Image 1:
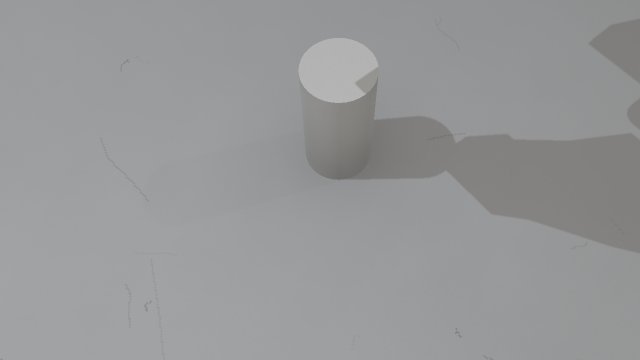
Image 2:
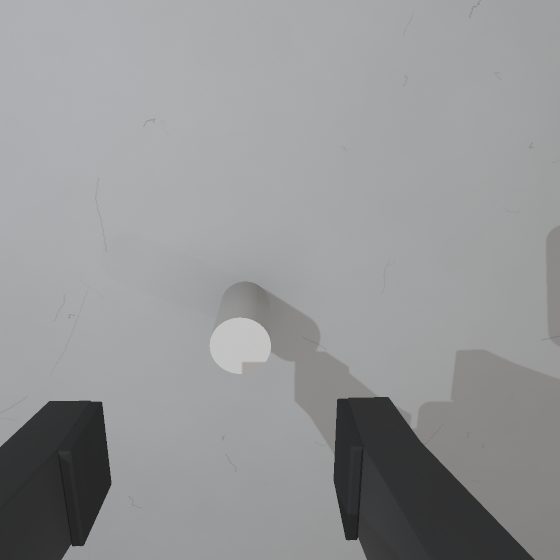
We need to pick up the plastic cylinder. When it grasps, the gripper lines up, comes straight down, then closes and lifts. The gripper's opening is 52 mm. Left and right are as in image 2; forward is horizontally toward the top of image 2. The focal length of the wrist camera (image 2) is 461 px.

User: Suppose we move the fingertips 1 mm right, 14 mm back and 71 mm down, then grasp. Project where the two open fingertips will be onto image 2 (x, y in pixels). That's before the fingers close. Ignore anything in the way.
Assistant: [173, 359] and [308, 357]

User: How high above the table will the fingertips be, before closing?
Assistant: 55 mm

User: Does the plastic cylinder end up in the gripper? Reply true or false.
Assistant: false

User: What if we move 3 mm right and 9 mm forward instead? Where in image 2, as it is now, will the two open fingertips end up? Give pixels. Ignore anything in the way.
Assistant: [118, 407] and [350, 404]
